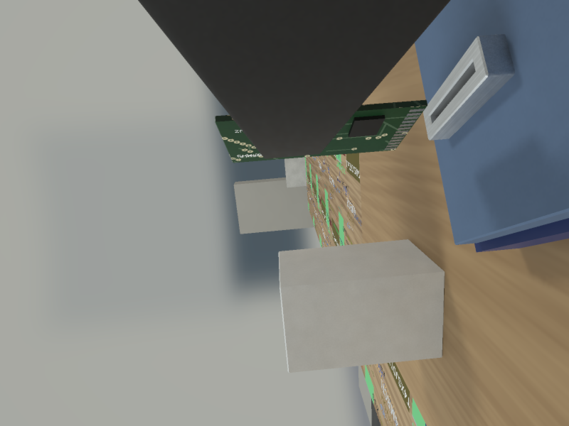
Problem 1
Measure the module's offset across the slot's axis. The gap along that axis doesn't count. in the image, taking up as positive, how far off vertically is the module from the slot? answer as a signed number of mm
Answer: -8 mm
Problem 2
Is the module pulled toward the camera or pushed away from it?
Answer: pulled
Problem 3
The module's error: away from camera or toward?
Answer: Toward the camera.
